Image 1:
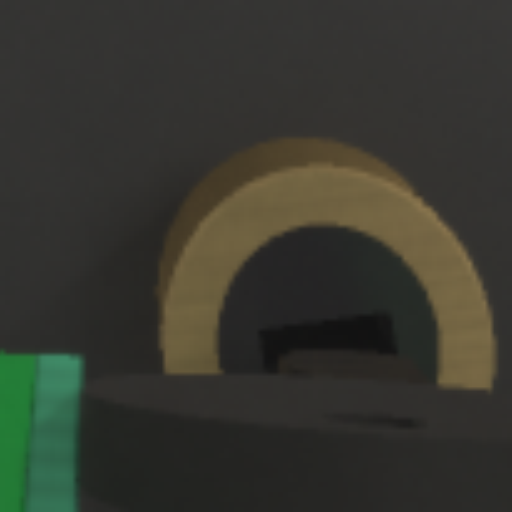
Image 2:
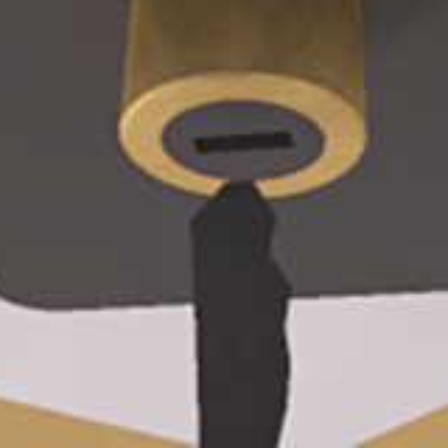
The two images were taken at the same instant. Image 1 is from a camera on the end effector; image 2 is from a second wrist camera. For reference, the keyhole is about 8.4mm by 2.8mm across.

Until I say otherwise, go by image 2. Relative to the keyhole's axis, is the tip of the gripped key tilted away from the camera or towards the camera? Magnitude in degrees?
Towards, 8.8°
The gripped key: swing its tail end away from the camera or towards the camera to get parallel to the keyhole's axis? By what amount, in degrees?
Towards, 8.8°
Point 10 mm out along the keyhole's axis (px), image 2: (239, 255)
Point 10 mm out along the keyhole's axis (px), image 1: (346, 386)
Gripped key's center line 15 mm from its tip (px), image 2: (249, 380)
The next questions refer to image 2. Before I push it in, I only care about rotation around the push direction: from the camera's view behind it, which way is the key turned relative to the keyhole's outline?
Clockwise
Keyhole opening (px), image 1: (328, 344)
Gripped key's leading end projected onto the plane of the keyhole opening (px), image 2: (240, 138)
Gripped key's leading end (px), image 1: (339, 372)
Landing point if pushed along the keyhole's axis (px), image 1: (331, 354)
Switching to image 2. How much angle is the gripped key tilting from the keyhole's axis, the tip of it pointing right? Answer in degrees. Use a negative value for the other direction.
-4.8
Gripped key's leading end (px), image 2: (239, 185)
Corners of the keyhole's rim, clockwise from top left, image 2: (191, 137), (289, 130), (294, 146), (197, 153)
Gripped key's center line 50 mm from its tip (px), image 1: (379, 481)
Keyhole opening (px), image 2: (243, 142)
